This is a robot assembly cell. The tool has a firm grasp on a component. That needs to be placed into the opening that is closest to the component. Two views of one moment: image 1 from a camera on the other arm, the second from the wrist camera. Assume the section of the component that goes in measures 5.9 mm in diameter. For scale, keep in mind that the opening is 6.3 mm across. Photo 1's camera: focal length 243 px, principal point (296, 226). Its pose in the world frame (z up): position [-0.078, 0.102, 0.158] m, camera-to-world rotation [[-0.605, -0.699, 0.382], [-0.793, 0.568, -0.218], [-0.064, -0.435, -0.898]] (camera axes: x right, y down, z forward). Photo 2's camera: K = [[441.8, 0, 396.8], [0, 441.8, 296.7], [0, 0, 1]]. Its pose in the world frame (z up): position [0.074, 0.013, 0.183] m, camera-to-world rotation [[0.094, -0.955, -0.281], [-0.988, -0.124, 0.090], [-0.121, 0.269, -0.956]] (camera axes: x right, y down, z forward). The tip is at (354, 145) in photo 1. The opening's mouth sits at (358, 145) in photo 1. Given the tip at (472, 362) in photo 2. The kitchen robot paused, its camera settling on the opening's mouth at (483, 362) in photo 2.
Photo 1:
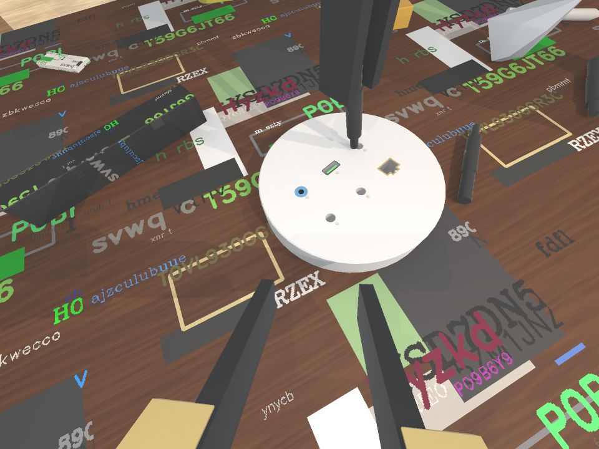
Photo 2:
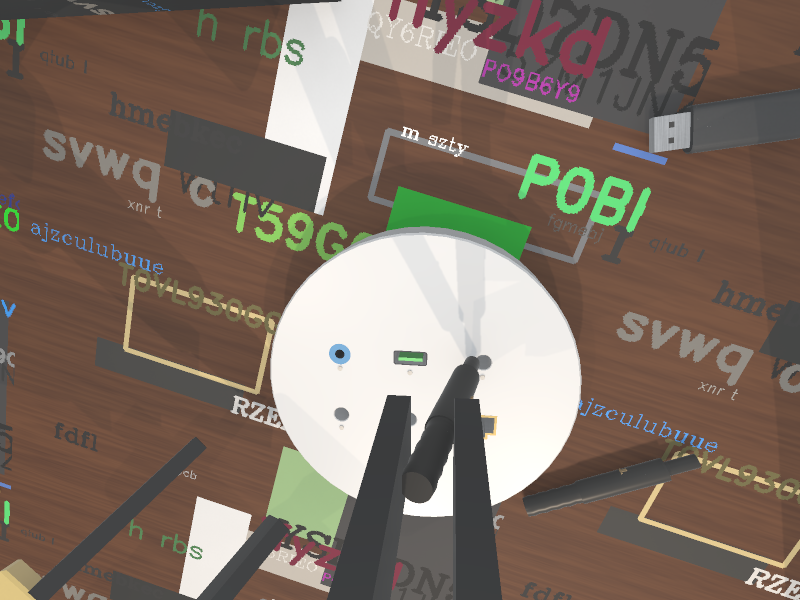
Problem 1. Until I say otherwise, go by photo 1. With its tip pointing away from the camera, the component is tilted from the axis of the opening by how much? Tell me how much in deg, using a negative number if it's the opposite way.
10
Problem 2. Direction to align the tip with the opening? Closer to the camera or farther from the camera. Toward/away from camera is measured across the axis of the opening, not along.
Farther
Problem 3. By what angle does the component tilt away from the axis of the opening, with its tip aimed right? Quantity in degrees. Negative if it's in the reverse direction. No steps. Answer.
7
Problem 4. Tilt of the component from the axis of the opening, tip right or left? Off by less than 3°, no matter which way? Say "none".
Right
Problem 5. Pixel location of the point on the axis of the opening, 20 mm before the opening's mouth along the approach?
(363, 123)
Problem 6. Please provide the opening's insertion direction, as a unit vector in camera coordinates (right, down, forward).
[0.06, 0.44, 0.90]
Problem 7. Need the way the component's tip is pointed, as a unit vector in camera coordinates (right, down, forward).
[0.23, 0.30, 0.93]
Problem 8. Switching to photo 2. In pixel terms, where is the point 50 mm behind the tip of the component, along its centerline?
(442, 429)
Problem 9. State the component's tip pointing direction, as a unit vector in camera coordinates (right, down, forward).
[0.33, -0.24, 0.91]
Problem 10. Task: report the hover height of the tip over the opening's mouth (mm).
2.6 mm
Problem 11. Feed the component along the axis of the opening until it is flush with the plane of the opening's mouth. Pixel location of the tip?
(472, 360)
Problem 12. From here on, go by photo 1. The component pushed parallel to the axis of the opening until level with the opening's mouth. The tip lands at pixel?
(353, 148)
